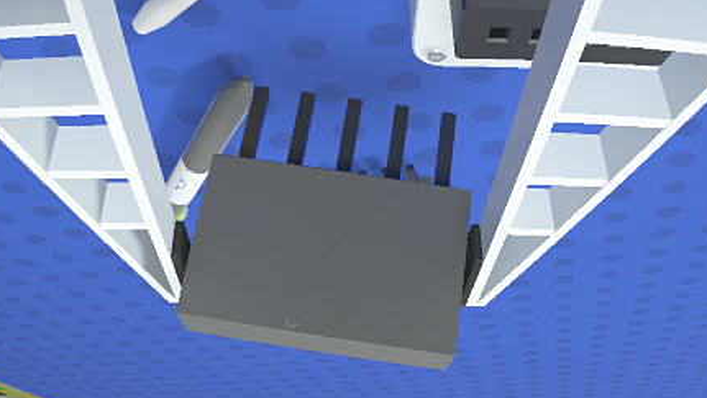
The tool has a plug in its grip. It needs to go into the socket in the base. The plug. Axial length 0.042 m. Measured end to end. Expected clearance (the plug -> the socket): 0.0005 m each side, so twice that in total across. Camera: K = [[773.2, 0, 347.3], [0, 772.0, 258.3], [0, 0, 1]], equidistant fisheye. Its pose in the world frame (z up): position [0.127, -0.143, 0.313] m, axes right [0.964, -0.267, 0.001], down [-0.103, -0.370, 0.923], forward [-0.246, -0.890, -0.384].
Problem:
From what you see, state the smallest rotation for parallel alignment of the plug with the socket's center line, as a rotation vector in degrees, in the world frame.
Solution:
[0, 9, 0]
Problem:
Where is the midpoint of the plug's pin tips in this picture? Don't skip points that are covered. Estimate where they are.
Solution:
(355, 102)
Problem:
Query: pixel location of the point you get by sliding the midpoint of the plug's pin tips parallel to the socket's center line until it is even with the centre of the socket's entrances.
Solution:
(354, 32)
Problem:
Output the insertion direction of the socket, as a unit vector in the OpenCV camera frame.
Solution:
[0.00, -0.92, 0.38]
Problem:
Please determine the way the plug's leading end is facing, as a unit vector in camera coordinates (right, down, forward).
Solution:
[0.15, -0.93, 0.35]
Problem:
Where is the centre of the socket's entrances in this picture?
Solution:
(582, 38)
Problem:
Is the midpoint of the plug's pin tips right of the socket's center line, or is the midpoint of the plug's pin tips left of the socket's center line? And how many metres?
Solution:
0.041 m left
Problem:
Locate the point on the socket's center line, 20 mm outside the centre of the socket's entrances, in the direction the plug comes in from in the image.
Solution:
(600, 128)
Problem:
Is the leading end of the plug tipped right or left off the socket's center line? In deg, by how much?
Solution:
9° right
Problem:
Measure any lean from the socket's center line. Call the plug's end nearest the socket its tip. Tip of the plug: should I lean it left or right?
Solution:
Left.
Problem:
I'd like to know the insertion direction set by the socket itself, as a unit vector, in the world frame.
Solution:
[0.00, 0.00, -1.00]
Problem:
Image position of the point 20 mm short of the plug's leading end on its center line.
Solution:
(337, 208)
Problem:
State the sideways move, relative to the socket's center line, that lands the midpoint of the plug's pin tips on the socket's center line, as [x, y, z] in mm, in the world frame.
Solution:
[40.8, -11.1, 0.0]
